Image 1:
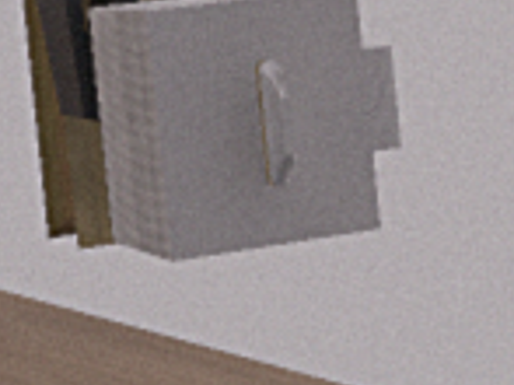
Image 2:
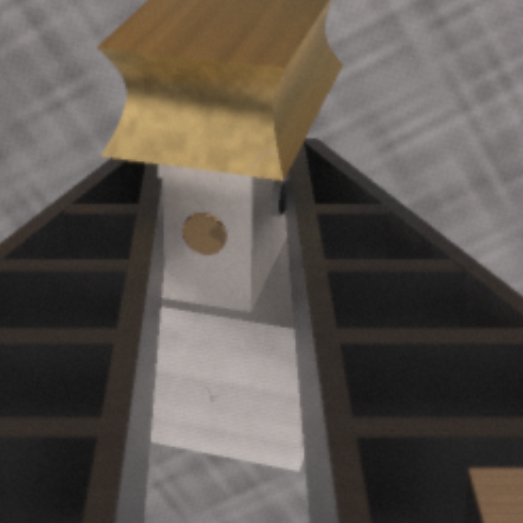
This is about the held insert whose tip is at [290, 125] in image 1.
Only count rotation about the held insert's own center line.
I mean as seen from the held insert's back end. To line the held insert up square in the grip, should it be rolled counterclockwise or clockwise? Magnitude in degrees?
16 degrees counterclockwise
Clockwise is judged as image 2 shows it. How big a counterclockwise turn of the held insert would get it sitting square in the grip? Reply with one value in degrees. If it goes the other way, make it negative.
16
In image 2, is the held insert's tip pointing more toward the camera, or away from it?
away
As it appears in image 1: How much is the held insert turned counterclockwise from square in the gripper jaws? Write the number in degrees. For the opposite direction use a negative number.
16
